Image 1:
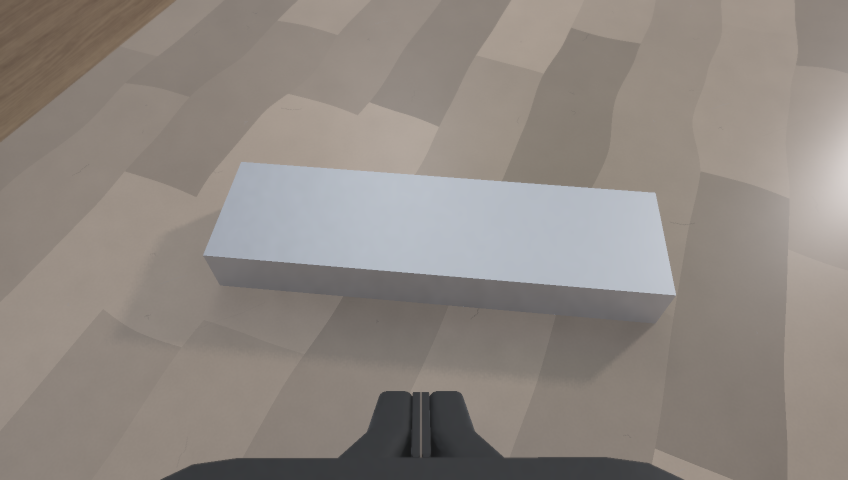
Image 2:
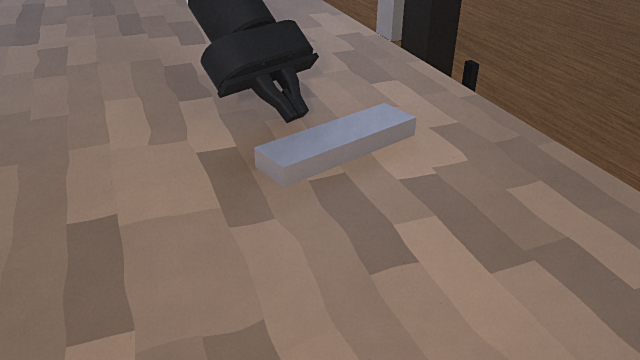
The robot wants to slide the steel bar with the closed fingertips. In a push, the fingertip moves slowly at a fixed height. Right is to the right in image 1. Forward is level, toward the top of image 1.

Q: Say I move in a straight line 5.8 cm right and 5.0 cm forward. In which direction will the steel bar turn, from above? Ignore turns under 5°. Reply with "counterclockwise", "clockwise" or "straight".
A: counterclockwise
